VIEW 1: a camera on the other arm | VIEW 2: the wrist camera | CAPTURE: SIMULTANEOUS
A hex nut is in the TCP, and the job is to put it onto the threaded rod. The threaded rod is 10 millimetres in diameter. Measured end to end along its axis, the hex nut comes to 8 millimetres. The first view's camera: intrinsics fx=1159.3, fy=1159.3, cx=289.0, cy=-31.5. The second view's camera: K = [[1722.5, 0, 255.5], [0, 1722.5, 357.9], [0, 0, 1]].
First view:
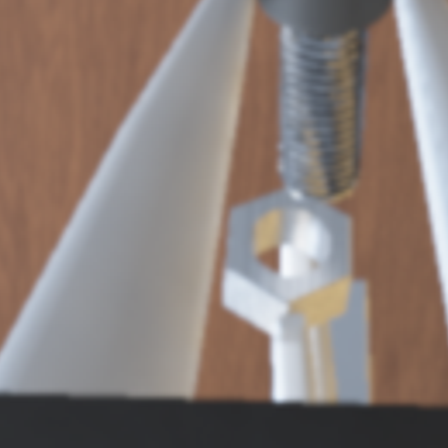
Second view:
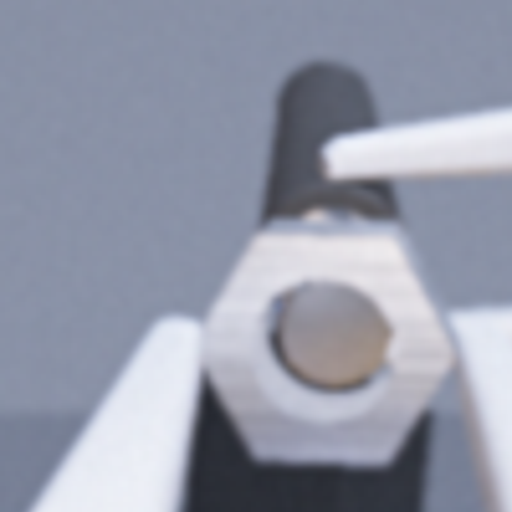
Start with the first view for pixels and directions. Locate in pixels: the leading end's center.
(290, 241)
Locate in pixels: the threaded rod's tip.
(320, 175)
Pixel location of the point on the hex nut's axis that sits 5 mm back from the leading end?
(287, 263)
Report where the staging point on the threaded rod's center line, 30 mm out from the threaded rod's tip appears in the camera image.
(315, 328)
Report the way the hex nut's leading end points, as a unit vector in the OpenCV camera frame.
[0.07, -0.74, -0.67]
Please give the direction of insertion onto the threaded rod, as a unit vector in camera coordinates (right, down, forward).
[0.01, -0.81, -0.59]
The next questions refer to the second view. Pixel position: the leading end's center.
(334, 327)
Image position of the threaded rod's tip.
(335, 331)
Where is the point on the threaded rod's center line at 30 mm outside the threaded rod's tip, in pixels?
(341, 450)
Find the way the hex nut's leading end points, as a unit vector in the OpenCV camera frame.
[0.14, -0.21, 0.97]
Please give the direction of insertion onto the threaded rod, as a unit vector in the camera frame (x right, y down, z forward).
[0.03, -0.28, 0.96]
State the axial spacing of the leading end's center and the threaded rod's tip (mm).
12.5
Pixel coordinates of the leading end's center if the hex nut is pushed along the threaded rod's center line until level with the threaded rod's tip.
(332, 288)
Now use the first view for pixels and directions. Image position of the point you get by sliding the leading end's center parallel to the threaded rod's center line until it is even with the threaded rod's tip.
(290, 172)
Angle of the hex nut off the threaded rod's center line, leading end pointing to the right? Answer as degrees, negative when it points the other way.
4
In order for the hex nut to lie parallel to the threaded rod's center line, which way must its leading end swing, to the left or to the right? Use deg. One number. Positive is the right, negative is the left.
-4
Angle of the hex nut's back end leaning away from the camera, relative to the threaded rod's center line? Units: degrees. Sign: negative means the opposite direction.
6
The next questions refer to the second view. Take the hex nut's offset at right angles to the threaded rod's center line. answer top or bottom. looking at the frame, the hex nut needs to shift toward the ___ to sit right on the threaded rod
bottom
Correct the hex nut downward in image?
Yes
